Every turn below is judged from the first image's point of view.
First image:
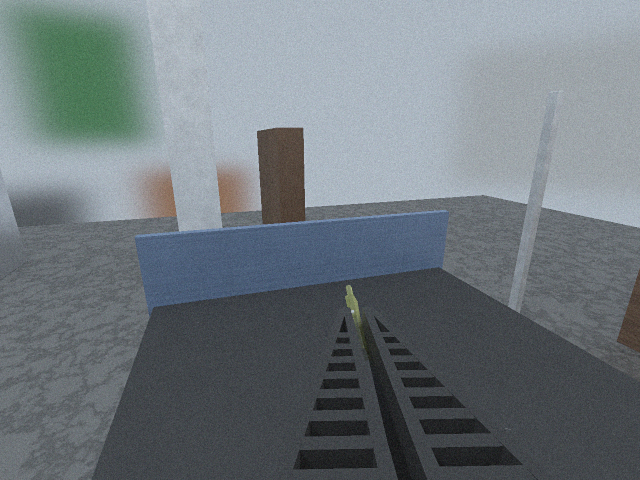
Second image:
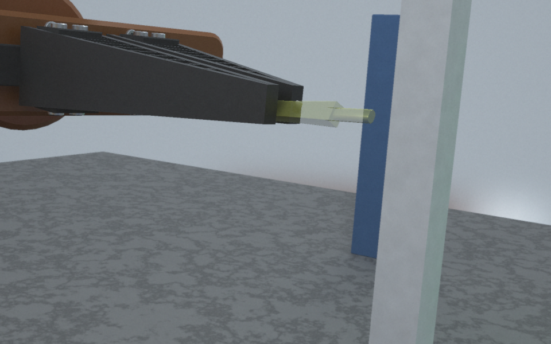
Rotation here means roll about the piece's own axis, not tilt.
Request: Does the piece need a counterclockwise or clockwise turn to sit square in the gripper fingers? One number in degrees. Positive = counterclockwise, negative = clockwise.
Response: -30
